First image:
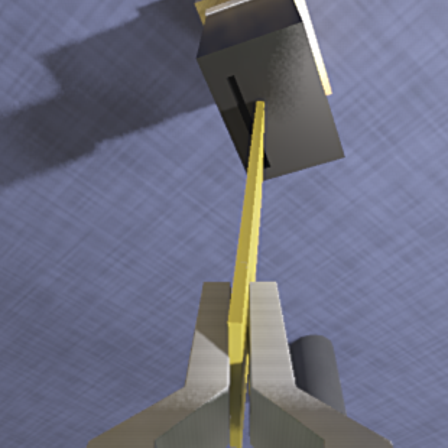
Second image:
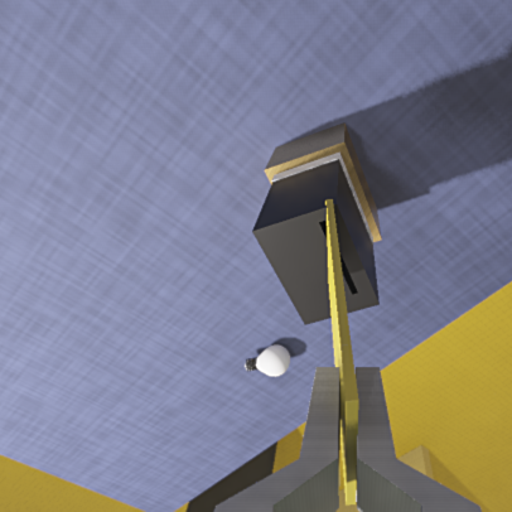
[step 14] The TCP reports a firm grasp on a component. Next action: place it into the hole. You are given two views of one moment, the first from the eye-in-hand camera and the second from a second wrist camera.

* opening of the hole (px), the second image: [339, 259]
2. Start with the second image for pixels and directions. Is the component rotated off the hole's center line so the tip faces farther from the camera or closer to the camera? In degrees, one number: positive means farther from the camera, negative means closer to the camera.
0
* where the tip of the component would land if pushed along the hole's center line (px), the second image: [330, 240]
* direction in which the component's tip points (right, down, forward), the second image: [-0.09, -0.48, 0.87]
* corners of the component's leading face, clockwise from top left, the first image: [256, 101], [264, 101], [261, 193], [255, 193]
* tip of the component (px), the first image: [259, 149]
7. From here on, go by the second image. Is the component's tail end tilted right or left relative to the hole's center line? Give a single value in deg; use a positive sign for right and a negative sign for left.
5
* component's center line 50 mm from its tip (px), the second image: [338, 318]
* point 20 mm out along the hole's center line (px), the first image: [250, 152]
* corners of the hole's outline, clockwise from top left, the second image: [318, 222], [325, 220], [358, 292], [352, 294]
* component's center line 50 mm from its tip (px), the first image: [250, 235]
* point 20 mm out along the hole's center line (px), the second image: [338, 285]
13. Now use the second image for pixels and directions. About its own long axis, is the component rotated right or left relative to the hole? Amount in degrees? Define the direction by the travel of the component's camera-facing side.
right, 20°
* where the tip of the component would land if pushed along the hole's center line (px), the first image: [259, 147]
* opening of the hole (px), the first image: [249, 124]
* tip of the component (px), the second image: [330, 242]
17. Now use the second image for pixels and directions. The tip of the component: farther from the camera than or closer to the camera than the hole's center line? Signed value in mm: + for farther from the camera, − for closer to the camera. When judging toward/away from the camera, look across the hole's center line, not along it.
-11.0
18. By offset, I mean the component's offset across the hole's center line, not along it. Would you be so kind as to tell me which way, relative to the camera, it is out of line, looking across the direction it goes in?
Toward the camera
